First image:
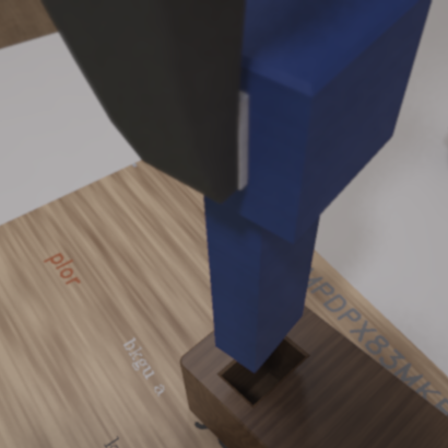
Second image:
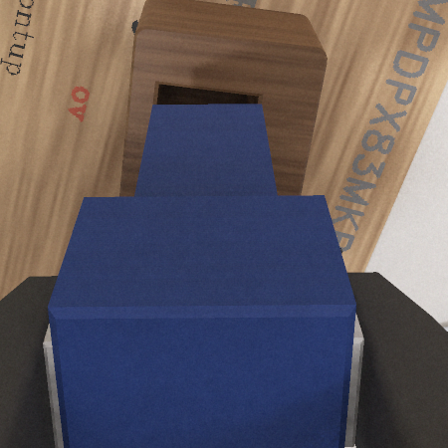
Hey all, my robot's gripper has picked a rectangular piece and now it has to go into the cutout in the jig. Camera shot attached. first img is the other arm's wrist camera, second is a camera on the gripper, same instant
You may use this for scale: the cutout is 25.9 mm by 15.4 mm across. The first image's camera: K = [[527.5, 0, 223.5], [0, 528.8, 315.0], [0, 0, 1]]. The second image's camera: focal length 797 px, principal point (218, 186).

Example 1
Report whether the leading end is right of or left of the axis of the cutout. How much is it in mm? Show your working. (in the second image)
Leading end at (207, 133), cutout at (205, 119)
Gap along the axis ≈ 17.4 mm
Pushed straight in, it lands at (207, 108)
Its miss has a component of 2.2 px right
Scale that way ≈ 3.86 px/mm
Offset = 2.2 / 3.86 = 0.6 mm
Answer: right, 0.6 mm
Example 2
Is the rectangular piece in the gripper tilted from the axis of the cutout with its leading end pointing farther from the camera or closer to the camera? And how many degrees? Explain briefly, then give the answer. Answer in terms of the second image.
If it were straight, the rectangular piece would be seen about 21° from end-on
It's seen about 22° from end-on
Its back end leans 22 - 21 = 1° farther from the camera, so its leading end points closer to the camera
Answer: closer, 1°
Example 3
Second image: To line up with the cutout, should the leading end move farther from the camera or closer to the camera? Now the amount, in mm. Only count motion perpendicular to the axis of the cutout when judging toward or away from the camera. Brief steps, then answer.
The second image: leading end at (207, 133), cutout at (205, 119)
The first image: leading end at (259, 332), cutout at (263, 364)
Let g be the gap along the axis, d the offset away from the second image's camera, and s the offset to the right in the second image
s ≈ 0.6 mm
In the second image it looks 3.3 mm out along the axis: 0.35 g + 0.94 d = 3.3
In the first image it looks 10.1 mm out along the axis: 0.47 g - 0.47 d + 0.74 s = 10.1
Solving: g = 17.5 mm, d = -3.0 mm
Answer: farther, 3.0 mm
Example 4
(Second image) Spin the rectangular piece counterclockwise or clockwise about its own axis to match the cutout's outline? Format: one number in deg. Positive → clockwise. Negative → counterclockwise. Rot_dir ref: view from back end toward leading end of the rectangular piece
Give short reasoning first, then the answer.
Across its leading end, its midline runs from (156, 133) to (258, 132)
Matched to the cutout, that would run from (157, 127) to (257, 139)
So it's rolled about 8° counterclockwise
Answer: 8
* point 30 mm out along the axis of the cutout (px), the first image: (267, 315)
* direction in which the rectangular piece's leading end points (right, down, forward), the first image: [0.03, 0.55, 0.84]
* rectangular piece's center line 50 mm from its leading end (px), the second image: (206, 234)
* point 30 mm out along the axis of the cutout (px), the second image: (205, 165)
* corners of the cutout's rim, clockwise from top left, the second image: (158, 85), (259, 97), (250, 152), (152, 140)
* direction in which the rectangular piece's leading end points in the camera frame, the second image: [-0.01, -0.43, 0.90]
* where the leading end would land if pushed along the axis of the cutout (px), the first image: (257, 358)
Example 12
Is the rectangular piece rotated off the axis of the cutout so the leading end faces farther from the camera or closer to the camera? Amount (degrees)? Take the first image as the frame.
0°
